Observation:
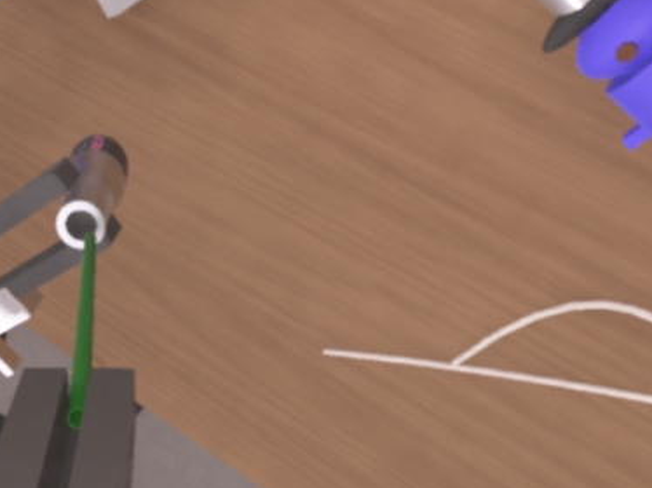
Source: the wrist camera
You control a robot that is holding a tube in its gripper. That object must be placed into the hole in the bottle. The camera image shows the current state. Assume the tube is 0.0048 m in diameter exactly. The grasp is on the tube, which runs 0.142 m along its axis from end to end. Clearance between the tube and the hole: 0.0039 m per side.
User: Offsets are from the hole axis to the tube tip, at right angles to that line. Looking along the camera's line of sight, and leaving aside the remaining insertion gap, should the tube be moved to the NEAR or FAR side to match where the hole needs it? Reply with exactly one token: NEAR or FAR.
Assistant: NEAR

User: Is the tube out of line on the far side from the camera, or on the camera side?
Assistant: On the far side from the camera, 3 mm.

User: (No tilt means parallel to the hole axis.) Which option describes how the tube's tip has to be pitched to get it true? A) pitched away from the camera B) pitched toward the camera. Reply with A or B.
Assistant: B

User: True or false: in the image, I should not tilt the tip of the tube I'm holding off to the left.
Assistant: True

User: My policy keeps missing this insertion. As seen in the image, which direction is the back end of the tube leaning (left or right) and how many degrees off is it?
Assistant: Right, 3 degrees

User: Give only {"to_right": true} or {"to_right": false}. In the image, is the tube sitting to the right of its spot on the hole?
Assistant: {"to_right": true}

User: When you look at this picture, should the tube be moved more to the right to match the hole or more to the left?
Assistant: left

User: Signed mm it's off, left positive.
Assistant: -5 mm
